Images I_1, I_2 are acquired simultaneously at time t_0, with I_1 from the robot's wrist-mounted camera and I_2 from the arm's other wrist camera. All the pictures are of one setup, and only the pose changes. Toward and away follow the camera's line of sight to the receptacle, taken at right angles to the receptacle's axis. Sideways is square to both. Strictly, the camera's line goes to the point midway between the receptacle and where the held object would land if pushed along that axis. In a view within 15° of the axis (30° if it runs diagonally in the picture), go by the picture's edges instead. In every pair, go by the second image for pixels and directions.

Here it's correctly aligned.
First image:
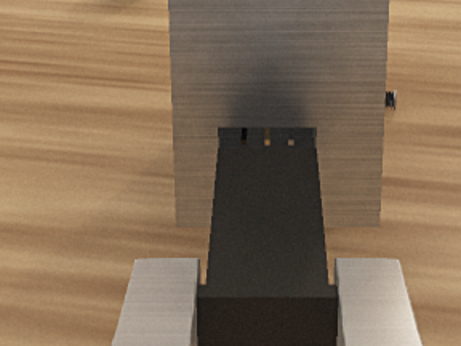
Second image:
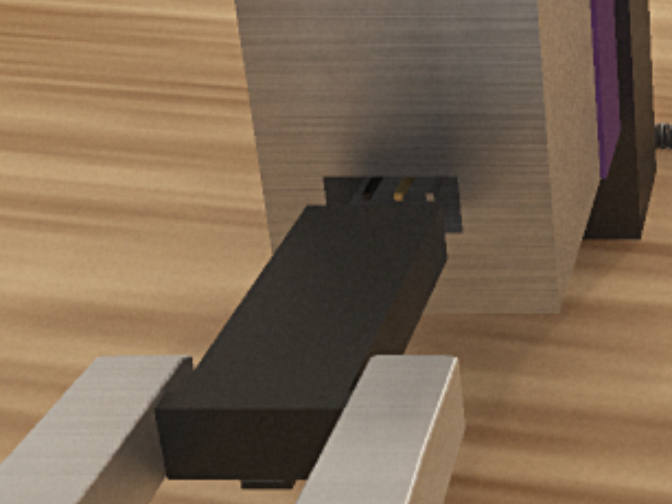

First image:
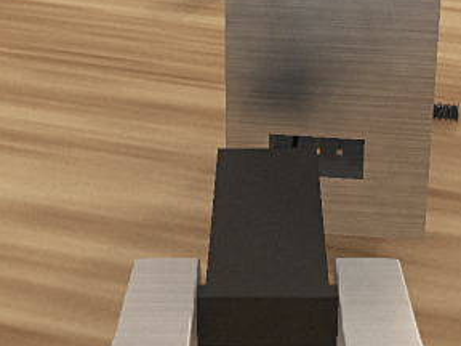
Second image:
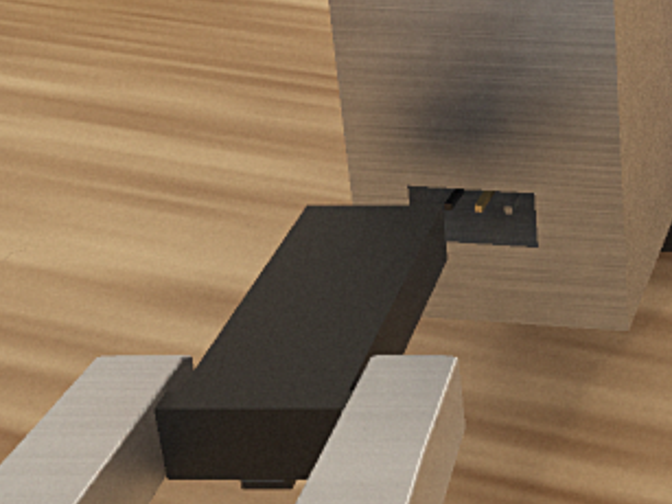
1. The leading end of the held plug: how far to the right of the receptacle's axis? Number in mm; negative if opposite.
-6.3

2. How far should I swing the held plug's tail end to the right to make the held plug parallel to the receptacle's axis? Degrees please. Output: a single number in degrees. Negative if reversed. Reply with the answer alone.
-5

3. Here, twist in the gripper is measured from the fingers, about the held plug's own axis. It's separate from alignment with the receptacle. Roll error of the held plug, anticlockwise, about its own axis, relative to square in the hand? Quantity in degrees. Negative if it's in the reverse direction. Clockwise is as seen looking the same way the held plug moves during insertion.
0
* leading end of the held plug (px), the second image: (378,230)

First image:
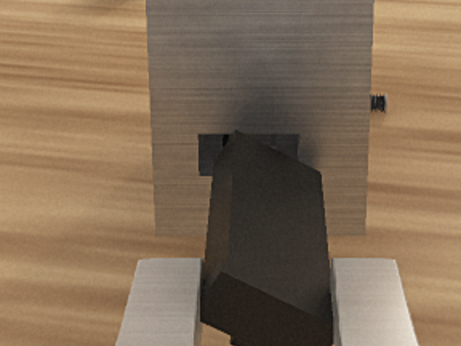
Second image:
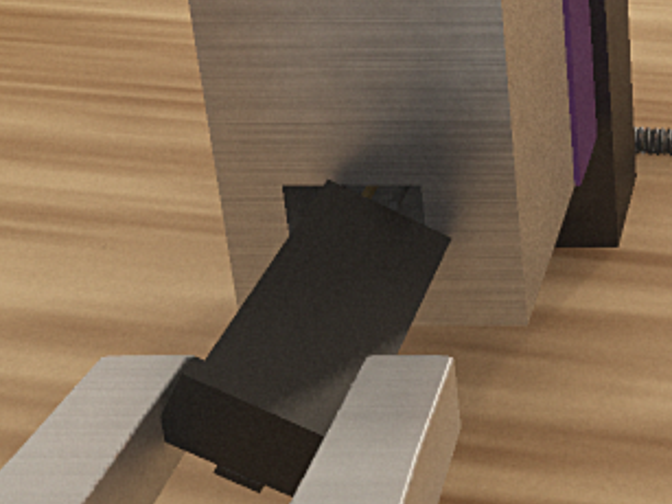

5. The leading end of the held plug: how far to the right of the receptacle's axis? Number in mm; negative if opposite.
2.5

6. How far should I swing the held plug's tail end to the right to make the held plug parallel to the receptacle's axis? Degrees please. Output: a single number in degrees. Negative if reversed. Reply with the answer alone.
0

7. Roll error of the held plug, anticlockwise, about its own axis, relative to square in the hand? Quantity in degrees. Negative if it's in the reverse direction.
-30
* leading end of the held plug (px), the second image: (378,230)

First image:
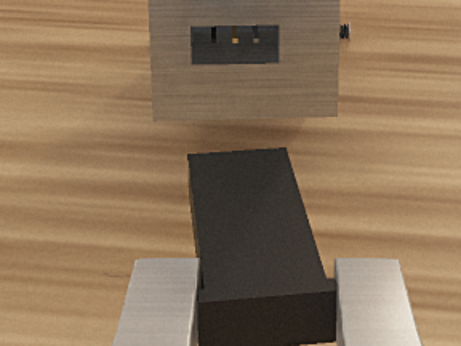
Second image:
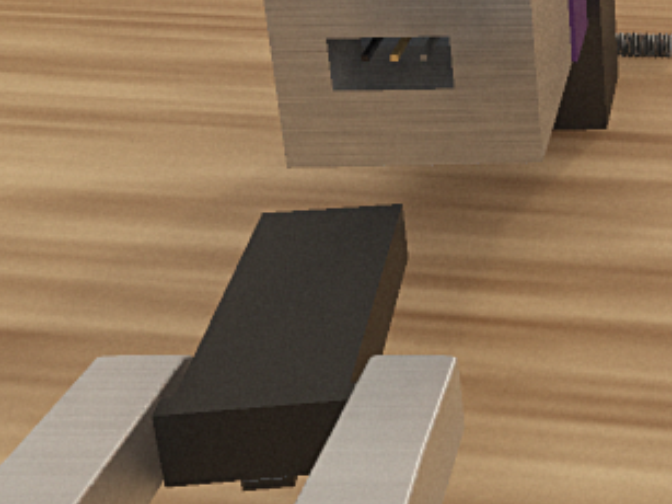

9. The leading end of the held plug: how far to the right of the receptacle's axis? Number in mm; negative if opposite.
3.3

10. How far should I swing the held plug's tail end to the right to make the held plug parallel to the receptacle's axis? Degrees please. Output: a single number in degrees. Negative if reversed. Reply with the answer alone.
-4

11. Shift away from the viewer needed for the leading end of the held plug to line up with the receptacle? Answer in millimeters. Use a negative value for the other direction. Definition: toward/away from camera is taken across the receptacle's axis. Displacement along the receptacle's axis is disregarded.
-6.0

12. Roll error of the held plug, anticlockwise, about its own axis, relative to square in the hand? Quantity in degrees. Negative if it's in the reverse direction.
0
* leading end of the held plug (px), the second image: (336,233)
